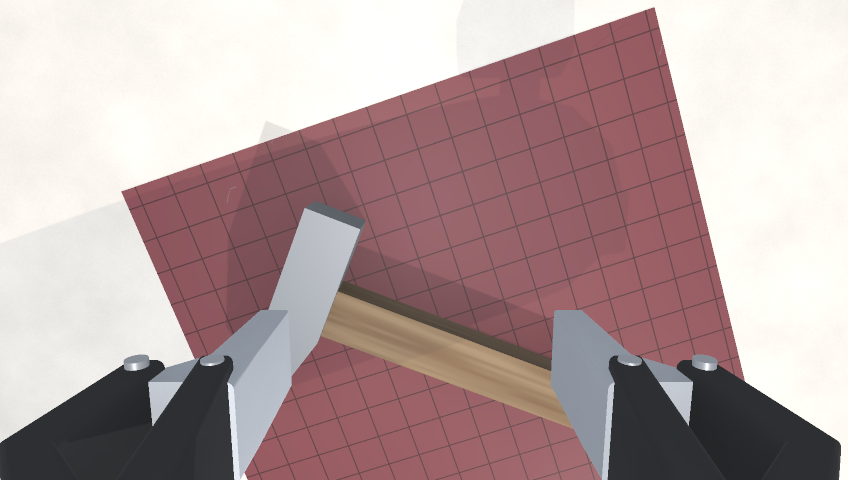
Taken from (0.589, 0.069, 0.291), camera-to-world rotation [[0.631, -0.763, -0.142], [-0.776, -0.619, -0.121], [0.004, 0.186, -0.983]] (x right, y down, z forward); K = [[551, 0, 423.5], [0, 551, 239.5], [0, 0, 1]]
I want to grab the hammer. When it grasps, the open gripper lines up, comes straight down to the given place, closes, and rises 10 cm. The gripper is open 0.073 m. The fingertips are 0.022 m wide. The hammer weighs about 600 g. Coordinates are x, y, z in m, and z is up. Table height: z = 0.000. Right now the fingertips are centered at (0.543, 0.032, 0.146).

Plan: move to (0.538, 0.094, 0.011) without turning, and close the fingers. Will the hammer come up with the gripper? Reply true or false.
false

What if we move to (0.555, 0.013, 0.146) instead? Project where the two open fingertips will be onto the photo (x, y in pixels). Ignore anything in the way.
(369, 357) and (630, 357)
